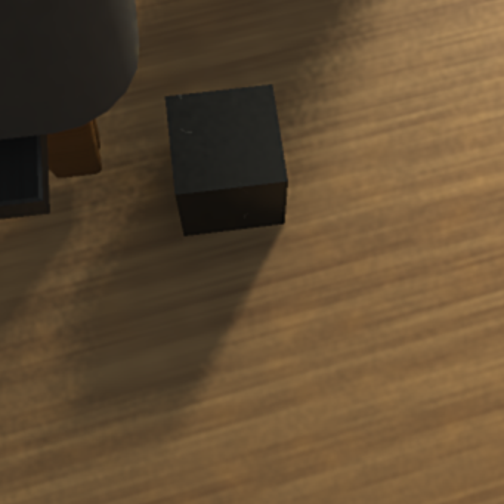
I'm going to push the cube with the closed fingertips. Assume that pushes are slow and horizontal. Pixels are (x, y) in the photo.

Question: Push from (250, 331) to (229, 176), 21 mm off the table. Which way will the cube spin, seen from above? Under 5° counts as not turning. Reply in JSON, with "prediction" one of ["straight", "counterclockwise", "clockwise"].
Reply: {"prediction": "straight"}
